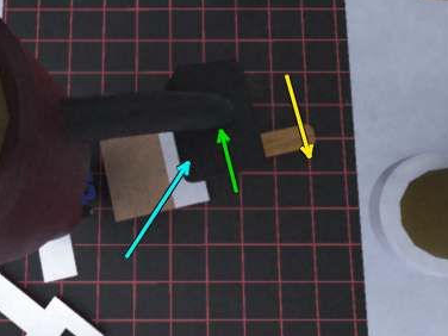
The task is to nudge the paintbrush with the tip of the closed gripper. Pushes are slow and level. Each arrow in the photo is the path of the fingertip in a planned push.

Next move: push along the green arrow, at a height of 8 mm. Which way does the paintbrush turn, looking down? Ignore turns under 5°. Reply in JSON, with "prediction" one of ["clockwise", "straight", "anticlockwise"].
{"prediction": "anticlockwise"}

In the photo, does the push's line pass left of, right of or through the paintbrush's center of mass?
Right of it

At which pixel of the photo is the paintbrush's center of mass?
[187, 163]

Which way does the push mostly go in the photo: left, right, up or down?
up
